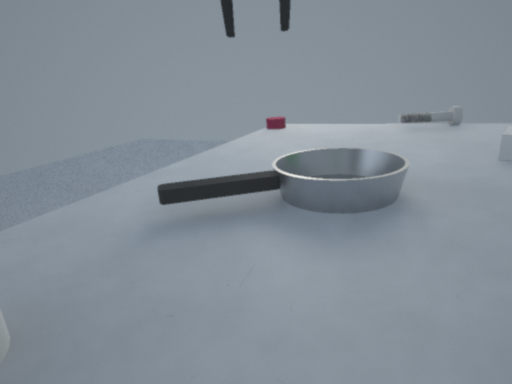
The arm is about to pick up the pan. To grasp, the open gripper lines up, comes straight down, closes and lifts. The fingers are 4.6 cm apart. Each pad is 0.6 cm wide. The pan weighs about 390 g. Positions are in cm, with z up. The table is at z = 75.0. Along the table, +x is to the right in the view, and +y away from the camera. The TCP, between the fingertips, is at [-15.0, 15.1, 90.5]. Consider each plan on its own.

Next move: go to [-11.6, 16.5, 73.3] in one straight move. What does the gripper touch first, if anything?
The pan

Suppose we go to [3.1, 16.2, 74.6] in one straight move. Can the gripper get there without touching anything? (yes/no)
no
